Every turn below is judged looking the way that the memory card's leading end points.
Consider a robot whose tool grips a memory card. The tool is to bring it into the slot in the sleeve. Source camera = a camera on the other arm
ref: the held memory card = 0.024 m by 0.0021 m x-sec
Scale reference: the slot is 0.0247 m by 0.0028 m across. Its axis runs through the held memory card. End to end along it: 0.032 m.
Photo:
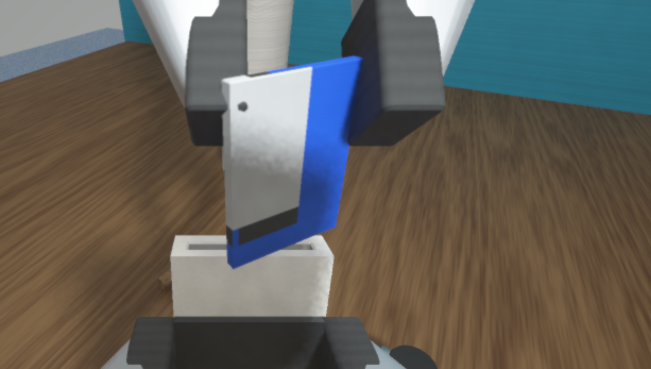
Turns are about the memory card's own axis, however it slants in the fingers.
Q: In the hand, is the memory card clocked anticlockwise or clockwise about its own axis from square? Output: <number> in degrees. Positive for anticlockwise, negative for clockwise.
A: 29
